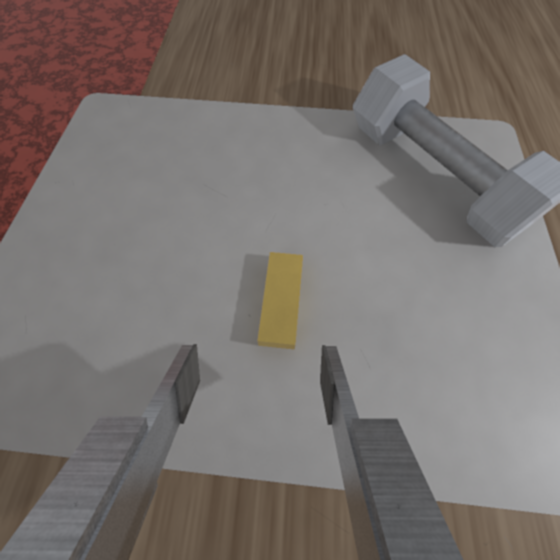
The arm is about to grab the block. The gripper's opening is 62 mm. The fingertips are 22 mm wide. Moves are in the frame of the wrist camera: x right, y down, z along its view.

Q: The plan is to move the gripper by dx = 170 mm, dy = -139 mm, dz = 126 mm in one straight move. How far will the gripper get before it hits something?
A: About 166 mm

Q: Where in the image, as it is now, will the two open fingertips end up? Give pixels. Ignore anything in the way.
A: [422, 172] and [490, 173]

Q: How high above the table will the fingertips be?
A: -4 mm

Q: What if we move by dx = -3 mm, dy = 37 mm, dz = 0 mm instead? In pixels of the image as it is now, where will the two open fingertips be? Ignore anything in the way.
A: [192, 435] and [314, 436]

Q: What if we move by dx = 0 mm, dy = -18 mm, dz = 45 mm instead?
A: [216, 316] and [311, 317]
